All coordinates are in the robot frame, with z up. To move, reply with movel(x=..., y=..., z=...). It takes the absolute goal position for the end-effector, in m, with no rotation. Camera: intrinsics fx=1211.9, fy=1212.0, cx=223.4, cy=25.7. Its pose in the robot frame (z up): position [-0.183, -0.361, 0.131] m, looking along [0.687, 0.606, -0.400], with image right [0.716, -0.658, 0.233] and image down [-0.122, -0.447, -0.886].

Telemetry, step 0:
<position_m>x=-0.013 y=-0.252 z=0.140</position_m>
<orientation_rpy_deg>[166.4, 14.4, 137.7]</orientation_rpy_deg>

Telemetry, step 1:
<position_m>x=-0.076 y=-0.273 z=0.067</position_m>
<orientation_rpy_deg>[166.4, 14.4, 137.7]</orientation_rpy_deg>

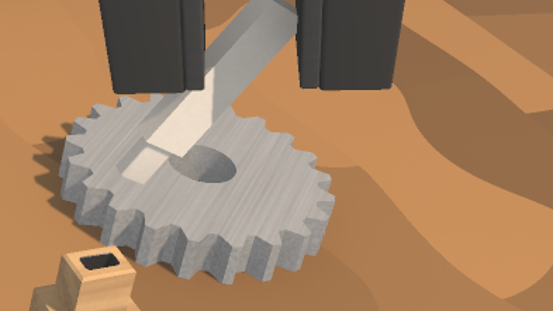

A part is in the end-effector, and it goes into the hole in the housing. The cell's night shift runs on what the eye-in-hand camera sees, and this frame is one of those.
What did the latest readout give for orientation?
[166.4, 14.4, 137.7]
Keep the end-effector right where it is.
movel(x=-0.076, y=-0.273, z=0.067)
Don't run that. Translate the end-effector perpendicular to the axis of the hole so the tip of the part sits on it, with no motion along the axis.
movel(x=-0.075, y=-0.271, z=0.067)
